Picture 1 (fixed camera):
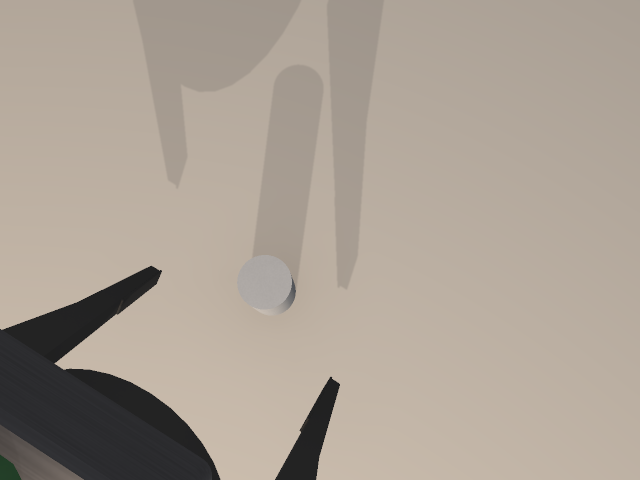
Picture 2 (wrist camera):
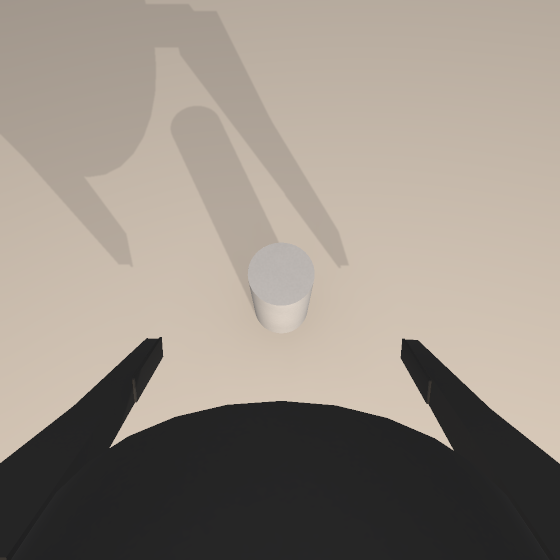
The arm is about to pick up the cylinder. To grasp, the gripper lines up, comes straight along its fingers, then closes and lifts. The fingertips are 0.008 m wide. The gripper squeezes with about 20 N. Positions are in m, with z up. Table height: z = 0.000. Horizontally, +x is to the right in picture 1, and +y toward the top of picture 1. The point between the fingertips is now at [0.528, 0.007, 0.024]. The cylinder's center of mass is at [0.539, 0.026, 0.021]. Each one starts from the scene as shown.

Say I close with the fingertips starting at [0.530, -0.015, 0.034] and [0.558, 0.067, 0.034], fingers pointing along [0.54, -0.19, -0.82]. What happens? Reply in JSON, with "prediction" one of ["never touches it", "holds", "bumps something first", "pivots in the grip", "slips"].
{"prediction": "holds"}

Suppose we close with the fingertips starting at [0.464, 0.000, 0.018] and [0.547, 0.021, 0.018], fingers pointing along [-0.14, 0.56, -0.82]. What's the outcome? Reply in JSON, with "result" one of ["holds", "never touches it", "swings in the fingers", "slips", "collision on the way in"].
{"result": "collision on the way in"}

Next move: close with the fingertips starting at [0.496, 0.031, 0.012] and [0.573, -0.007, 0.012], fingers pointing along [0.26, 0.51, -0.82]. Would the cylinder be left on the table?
Yes.

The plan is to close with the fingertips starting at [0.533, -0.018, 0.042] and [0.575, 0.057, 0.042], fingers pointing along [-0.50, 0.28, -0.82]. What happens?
The fingers miss it, and close on air.

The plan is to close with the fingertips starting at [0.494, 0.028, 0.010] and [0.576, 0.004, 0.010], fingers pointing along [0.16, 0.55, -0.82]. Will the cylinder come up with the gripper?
No.

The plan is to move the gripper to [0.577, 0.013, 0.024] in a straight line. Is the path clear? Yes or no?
No

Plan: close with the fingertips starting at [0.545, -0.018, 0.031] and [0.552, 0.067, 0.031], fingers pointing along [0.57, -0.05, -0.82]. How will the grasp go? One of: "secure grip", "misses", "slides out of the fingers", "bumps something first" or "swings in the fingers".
secure grip

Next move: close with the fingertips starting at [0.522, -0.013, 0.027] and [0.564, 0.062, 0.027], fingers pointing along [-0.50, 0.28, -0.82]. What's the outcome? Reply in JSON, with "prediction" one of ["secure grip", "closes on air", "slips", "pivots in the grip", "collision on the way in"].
{"prediction": "secure grip"}

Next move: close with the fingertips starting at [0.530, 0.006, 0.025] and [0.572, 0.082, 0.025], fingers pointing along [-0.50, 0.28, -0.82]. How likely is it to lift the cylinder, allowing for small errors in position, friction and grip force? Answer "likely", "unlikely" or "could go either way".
could go either way

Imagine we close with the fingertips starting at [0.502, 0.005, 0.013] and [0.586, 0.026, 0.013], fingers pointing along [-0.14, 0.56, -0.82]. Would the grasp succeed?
No
